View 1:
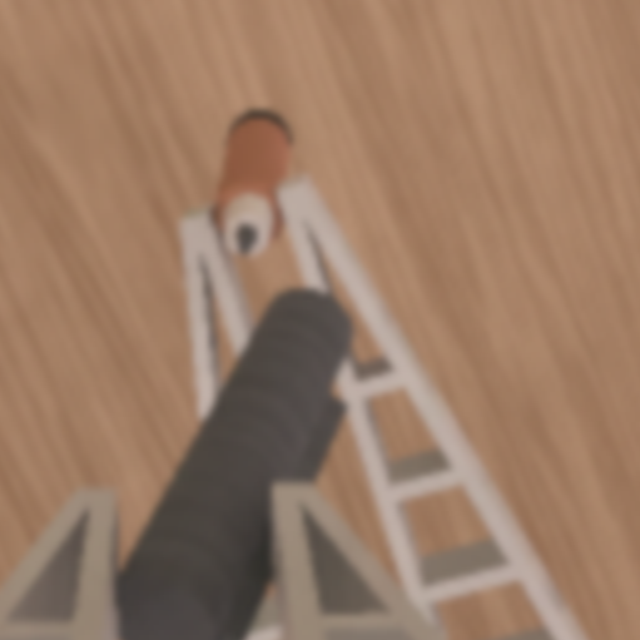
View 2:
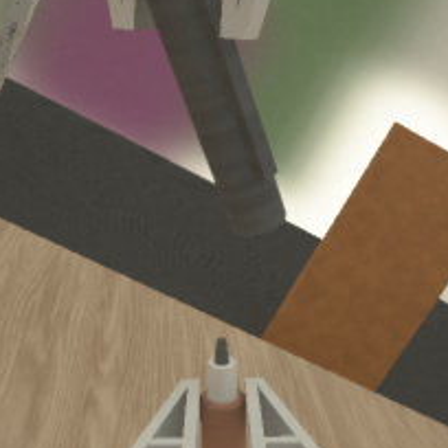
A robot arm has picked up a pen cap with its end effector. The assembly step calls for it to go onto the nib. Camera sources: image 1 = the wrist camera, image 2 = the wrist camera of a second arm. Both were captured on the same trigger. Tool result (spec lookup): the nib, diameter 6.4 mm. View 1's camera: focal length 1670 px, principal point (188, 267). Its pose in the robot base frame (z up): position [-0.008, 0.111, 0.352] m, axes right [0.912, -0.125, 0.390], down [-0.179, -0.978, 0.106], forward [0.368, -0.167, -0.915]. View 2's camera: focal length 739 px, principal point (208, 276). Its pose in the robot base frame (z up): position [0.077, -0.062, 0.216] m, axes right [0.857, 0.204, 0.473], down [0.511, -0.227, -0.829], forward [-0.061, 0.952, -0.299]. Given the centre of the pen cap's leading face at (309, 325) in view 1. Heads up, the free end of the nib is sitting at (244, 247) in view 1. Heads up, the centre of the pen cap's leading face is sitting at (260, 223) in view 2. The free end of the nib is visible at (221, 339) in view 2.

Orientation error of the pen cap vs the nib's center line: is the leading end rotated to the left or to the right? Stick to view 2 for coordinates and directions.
Right

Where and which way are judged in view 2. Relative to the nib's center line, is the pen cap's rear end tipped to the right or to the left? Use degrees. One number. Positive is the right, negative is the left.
-18

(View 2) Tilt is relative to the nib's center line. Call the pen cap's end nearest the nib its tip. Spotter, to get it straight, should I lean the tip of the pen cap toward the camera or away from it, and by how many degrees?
Toward the camera, 8°

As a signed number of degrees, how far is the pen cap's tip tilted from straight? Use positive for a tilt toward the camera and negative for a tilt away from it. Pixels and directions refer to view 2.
-8°

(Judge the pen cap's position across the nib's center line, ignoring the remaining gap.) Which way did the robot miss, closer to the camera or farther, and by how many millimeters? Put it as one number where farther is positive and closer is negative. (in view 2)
-3.0 mm

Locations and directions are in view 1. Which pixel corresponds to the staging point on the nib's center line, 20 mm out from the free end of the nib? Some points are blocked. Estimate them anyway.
(237, 302)

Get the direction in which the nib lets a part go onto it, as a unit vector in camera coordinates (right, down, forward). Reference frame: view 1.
[0.07, -0.32, 0.94]

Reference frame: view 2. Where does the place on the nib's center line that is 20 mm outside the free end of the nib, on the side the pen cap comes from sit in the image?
(219, 245)

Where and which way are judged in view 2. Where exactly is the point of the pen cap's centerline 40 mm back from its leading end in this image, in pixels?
(183, 8)

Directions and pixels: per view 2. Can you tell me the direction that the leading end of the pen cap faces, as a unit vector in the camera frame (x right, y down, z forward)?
[0.34, 0.82, 0.46]

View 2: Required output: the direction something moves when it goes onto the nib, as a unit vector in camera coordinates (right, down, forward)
[0.03, 0.93, 0.37]

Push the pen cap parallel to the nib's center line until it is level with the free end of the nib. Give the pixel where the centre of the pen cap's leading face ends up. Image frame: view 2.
(260, 345)

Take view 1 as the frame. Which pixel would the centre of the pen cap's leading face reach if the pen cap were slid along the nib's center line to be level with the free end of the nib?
(310, 253)

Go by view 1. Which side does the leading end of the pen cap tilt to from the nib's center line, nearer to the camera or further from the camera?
Nearer

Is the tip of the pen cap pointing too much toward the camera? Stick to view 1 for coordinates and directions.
Yes

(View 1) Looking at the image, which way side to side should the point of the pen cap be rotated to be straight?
Left

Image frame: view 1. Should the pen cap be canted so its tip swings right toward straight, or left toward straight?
Left
